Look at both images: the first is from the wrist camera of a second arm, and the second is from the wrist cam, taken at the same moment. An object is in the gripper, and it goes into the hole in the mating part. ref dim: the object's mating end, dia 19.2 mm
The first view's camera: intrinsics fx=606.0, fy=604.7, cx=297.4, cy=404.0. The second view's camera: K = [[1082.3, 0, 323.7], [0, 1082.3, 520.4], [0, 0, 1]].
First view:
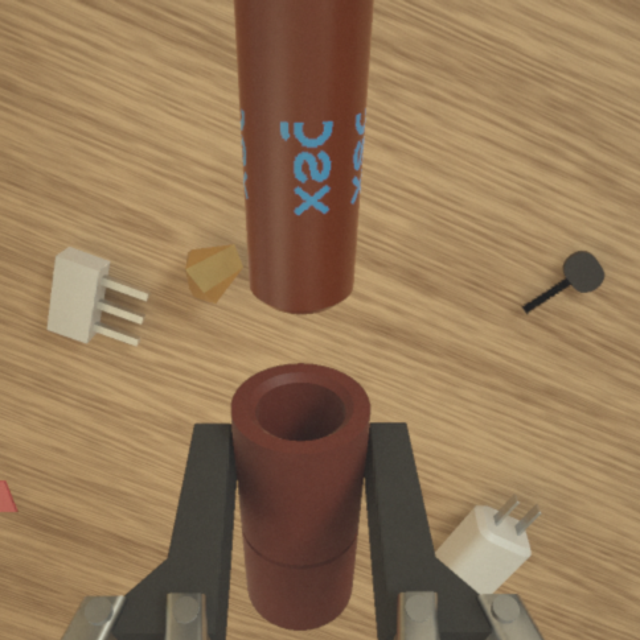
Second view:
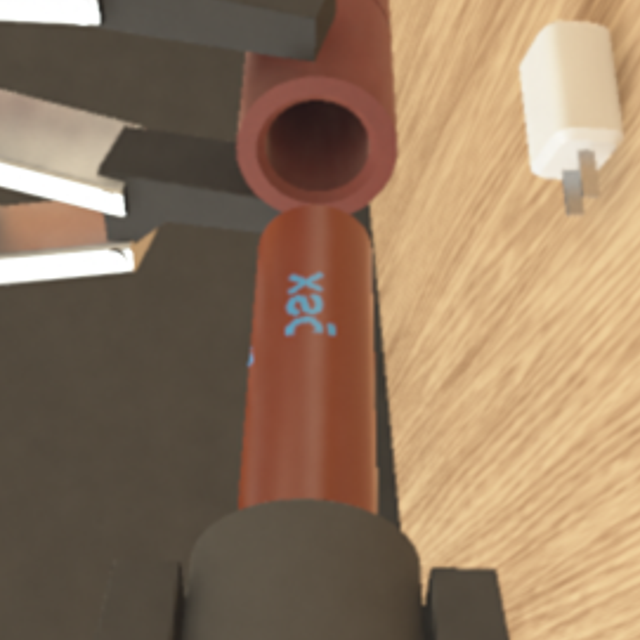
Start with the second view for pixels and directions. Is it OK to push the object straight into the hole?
Yes. It's lined up and straight, so push it straight in.

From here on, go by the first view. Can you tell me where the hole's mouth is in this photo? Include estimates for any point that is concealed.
x=300, y=404

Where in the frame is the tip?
x=301, y=292

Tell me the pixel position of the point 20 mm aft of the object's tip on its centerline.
x=302, y=185

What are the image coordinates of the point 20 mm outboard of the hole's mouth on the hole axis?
x=301, y=325

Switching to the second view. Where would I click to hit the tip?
x=315, y=244

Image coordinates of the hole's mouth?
x=317, y=152

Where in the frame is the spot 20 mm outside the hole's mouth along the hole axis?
x=316, y=218

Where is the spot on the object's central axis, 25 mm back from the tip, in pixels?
x=312, y=345

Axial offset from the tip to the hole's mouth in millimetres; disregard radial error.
27.2 mm

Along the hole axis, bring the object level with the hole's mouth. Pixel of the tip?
x=317, y=152

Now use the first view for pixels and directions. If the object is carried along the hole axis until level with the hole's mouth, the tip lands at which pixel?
x=300, y=404
